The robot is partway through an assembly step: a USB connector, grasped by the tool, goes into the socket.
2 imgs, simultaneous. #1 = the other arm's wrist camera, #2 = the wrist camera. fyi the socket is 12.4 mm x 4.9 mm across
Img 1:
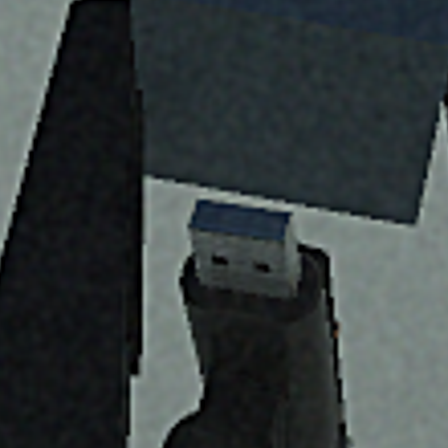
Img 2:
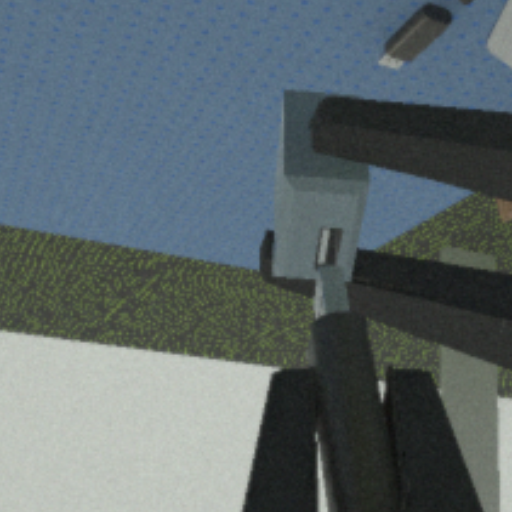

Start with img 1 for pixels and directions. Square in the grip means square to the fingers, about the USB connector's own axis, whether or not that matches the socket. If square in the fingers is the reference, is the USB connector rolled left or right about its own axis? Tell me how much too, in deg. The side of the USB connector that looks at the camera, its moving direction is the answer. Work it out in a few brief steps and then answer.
Across its leading end, its midline runs from (191, 212) to (289, 227)
Square in the fingers, that would run from (192, 210) to (288, 229)
So it's rolled about 3° right
=> Right, 3°

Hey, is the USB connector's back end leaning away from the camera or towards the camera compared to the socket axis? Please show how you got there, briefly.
Leading end at (240, 219)
30 mm back along its center line: (264, 356)
If it were straight, that would be at (237, 328)
The difference has a component of 27.8 px towards the camera
At about 7.34 px/mm, that's 27.8 / 7.34 = 3.8 mm
Its back end leans asin(3.8 / 30) = 7° that way, so its leading end points away from the camera
=> Towards

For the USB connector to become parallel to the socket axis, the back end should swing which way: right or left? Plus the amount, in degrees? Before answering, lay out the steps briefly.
Leading end at (240, 219)
30 mm back along its center line: (264, 356)
If it were straight, that would be at (237, 328)
The difference has a component of 29.1 px right
At about 7.53 px/mm, that's 29.1 / 7.53 = 3.9 mm
Its back end leans asin(3.9 / 30) = 7° that way, so its leading end points left
=> Left, 7°

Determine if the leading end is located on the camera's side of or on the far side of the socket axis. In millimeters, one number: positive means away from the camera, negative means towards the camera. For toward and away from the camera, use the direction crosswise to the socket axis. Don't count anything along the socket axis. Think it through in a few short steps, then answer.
Img 1: leading end at (240, 219), socket at (317, 162)
Img 2: leading end at (327, 284), socket at (328, 249)
Let g be the gap along the axis, d the offset away from img 1's camera, and s the offset to the right in img 1
s ≈ -8.3 mm
In img 1 it looks 7.7 mm out along the axis: 0.5 g - 0.86 d - 0.05 s = 7.7
In img 2 it looks -0.4 mm across the axis (right is positive): -0.96 d - 0.28 s = -0.4
Solving: g = 19.5 mm, d = 2.8 mm
=> 2.8
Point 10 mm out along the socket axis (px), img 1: (312, 208)
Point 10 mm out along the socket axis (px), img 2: (329, 282)
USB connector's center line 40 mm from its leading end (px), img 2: (359, 482)
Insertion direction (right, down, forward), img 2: [-0.01, -0.70, 0.72]
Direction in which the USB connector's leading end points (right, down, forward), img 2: [-0.10, -0.80, 0.60]
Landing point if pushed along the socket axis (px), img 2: (324, 218)
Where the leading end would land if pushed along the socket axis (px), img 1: (242, 132)

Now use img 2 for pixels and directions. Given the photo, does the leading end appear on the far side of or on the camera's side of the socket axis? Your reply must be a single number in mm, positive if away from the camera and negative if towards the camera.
-8.7

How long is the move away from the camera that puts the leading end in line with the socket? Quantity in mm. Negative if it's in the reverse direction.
8.7
